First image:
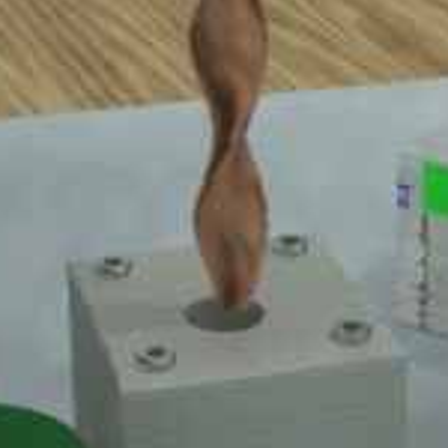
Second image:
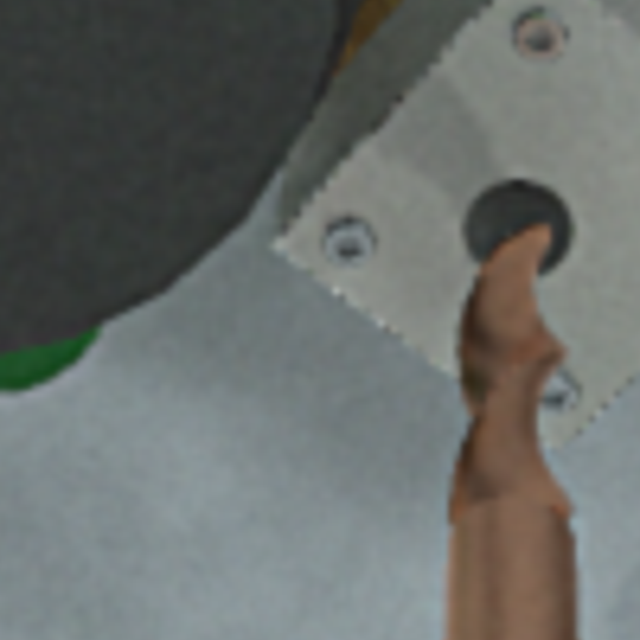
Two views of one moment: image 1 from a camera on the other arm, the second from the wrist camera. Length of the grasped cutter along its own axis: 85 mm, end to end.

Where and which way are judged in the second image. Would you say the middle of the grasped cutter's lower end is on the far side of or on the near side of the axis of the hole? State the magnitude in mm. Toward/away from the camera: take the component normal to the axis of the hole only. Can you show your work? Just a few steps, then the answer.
The second image: leading end at [512, 260], hole at [518, 230]
The first image: leading end at [231, 296], hole at [224, 313]
Let g be the gap along the axis, d the offset away from the second image's camera, and s the offset to the right in the second image
s ≈ -0.6 mm
In the second image it looks 2.8 mm out along the axis: 0.44 g + 0.9 d = 2.8
In the first image it looks 2.2 mm out along the axis: 0.89 g - 0.26 d + 0.37 s = 2.2
Solving: g = 3.2 mm, d = 1.6 mm
Answer: Far side, 1.6 mm
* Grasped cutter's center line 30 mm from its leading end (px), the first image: [228, 76]
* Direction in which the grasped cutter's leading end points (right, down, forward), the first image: [0.01, 0.93, 0.36]
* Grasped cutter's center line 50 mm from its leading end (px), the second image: [512, 570]
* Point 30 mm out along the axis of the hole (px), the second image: [519, 391]
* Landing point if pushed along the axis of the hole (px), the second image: [512, 245]
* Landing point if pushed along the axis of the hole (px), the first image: [231, 318]
